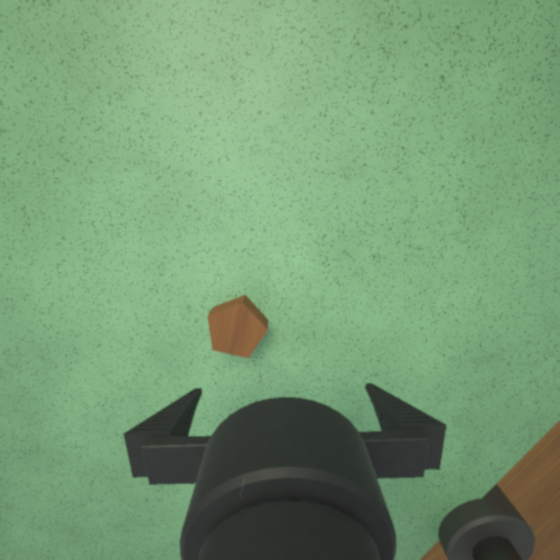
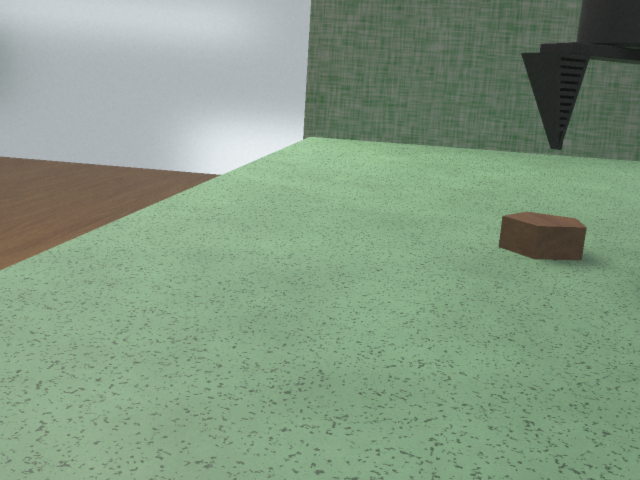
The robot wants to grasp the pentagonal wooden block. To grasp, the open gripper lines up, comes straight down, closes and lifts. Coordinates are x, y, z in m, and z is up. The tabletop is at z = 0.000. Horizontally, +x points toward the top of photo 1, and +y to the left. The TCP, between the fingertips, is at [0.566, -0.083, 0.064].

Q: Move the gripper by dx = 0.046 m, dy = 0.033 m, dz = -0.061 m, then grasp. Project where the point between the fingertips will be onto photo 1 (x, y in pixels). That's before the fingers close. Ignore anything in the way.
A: [242, 294]

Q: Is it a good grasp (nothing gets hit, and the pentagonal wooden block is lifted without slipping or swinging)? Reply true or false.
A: false

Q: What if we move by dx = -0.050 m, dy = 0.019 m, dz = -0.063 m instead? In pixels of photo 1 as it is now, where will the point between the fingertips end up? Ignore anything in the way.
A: [261, 391]

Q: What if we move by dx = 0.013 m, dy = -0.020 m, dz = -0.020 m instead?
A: [310, 354]

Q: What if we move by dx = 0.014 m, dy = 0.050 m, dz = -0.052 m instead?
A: [221, 333]

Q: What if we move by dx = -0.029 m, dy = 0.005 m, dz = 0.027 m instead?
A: [276, 458]
